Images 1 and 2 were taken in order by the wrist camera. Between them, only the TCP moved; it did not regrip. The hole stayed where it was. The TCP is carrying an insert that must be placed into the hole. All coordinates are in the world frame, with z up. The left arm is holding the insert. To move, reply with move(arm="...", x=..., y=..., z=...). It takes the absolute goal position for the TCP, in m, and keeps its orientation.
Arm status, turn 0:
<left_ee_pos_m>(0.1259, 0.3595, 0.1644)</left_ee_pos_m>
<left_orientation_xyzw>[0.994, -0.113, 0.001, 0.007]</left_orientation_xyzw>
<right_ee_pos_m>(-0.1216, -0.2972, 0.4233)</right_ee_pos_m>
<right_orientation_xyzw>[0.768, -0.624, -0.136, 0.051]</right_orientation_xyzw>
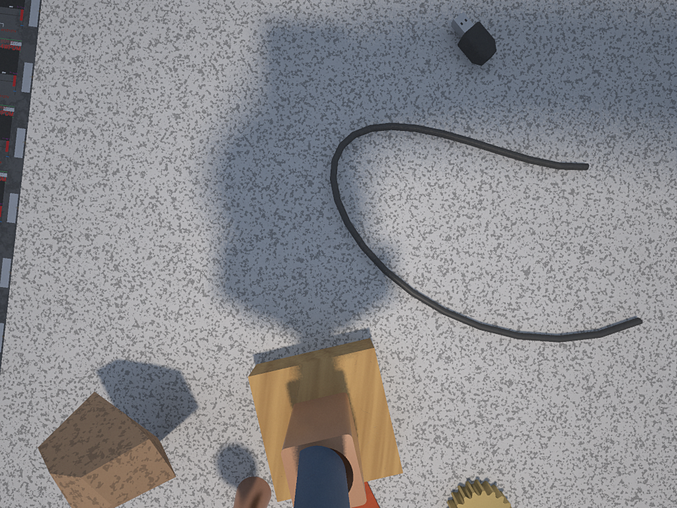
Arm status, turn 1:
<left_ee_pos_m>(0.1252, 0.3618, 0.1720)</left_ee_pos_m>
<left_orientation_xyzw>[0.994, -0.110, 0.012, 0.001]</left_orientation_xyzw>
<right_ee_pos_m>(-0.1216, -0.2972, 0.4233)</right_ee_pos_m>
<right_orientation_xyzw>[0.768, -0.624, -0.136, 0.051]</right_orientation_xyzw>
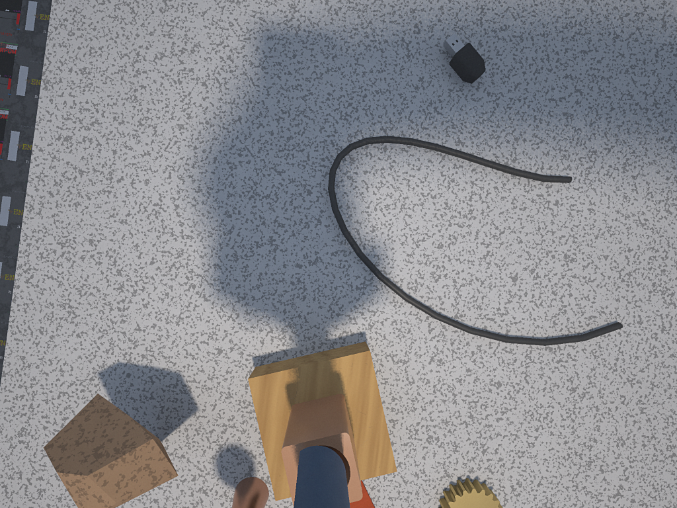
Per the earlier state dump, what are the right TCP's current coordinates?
(-0.1216, -0.2972, 0.4233)

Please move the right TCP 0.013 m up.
move(arm="right", x=-0.1216, y=-0.2972, z=0.4363)
